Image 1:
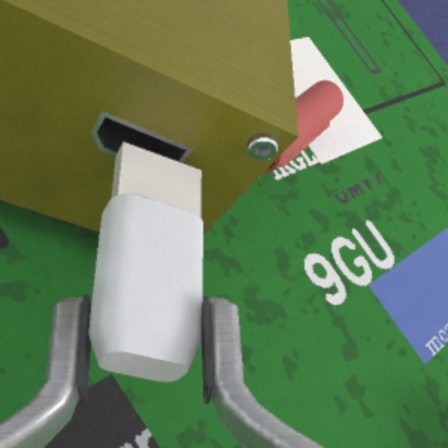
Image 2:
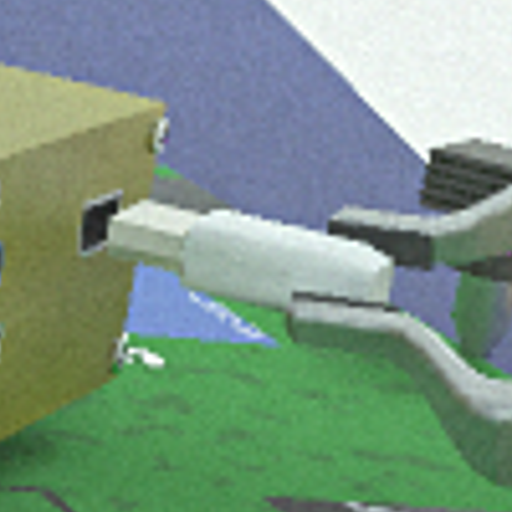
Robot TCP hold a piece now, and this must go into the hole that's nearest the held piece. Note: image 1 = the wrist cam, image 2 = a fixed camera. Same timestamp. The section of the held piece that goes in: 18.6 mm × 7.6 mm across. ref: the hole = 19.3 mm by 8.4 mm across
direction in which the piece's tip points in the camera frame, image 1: [0.04, -0.89, 0.46]
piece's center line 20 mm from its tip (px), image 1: (151, 240)
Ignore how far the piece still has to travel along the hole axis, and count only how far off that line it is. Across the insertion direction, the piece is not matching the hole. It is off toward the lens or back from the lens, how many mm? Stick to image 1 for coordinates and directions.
Back from the lens, 2.7 mm.
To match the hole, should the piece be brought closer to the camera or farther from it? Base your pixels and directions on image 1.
Closer
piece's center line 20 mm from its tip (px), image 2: (226, 254)
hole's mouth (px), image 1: (139, 146)
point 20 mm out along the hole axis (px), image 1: (132, 219)
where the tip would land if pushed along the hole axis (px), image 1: (157, 156)
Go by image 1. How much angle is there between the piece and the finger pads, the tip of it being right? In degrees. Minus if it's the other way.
2
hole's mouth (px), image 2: (98, 224)
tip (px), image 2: (121, 229)
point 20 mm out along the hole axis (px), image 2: (203, 249)
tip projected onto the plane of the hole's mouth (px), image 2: (106, 225)
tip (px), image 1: (156, 166)
